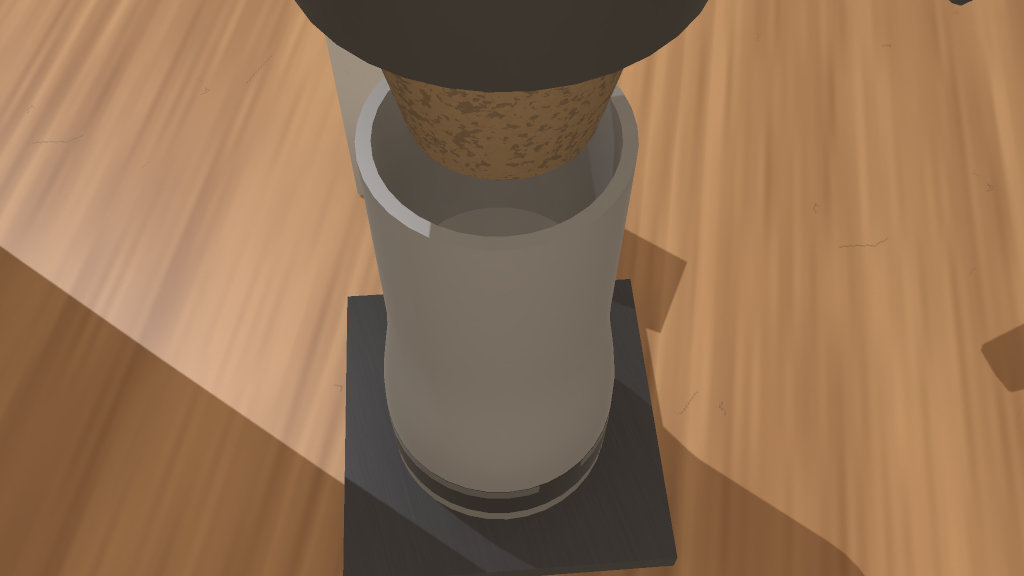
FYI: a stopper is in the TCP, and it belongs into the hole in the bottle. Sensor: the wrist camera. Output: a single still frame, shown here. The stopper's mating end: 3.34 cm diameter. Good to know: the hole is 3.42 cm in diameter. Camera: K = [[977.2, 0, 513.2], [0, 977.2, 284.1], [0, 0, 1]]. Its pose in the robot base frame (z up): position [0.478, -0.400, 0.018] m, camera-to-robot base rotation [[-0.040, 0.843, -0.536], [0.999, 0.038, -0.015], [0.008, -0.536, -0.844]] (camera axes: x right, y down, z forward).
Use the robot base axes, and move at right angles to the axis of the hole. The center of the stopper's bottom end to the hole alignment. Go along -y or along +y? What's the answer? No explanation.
-y

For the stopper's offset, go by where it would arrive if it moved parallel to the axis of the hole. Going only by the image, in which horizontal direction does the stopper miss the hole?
Rightward

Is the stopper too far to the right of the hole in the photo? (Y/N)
Y

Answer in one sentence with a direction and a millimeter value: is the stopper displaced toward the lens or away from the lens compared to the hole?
It is displaced 1.3 mm toward the lens.

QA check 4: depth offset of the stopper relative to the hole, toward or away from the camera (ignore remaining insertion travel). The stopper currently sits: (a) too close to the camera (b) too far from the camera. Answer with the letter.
a

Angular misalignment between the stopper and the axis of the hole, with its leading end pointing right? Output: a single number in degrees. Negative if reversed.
0

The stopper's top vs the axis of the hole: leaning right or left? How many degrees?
0°

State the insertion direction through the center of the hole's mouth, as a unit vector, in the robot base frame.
[0.00, 0.00, -1.00]

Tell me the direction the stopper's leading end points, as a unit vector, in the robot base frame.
[0.00, 0.00, -1.00]

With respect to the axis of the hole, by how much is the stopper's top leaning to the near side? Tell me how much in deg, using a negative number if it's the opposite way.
0

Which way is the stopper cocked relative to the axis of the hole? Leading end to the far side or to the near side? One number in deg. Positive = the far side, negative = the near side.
0

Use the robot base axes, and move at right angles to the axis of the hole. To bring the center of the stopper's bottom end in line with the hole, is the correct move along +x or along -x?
-x
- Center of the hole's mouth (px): (497, 133)
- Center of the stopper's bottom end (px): (502, 102)
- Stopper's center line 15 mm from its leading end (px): (502, 12)
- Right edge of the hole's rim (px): (622, 133)
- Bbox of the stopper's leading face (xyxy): [403, 33, 600, 180]
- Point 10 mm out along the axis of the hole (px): (496, 81)
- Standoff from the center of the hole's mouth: 7.5 mm
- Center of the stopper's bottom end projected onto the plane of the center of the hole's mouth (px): (502, 141)
